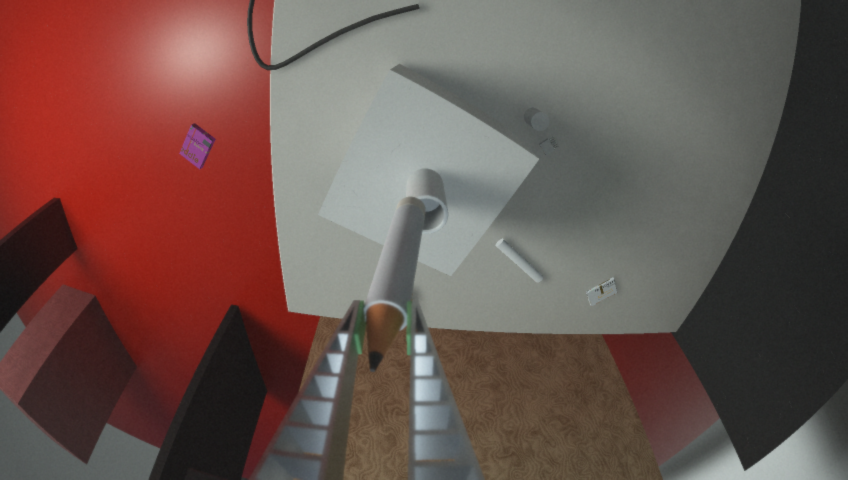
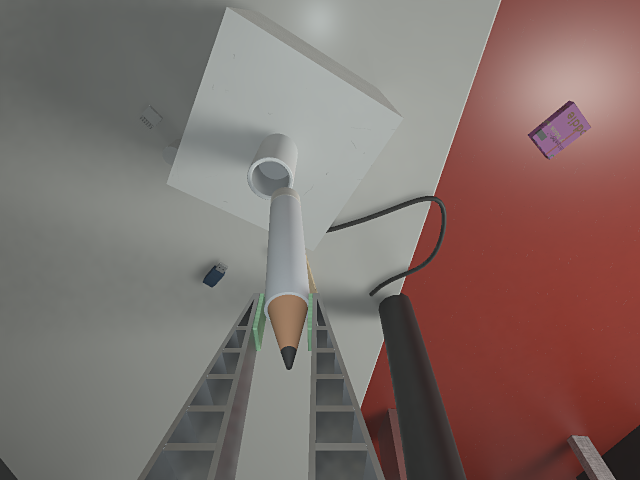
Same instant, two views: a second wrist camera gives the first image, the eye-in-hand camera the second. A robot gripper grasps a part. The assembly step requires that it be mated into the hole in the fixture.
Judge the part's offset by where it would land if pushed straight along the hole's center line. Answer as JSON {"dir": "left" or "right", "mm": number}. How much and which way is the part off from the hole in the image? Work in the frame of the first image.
{"dir": "left", "mm": 9.2}

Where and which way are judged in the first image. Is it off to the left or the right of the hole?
left

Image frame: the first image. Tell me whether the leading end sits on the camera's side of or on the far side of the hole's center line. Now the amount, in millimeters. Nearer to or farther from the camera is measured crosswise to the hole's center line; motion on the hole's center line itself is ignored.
camera's side, 9.0 mm

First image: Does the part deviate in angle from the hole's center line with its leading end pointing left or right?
right
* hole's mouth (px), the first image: x=426, y=215
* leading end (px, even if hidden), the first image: x=411, y=209
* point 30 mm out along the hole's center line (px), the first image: x=427, y=240
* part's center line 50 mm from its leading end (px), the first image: x=399, y=257
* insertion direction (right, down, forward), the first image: [0.00, -0.54, 0.84]
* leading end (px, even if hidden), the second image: x=285, y=199
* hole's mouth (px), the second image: x=270, y=179
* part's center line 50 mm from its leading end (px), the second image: x=286, y=248
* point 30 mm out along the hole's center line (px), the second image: x=263, y=202
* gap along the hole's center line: 8.8 mm
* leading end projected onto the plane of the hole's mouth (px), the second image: x=286, y=193
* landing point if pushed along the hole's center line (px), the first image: x=411, y=202

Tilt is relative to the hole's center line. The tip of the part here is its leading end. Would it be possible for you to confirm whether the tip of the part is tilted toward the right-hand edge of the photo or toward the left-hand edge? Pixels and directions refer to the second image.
It is tilted toward the left-hand edge.
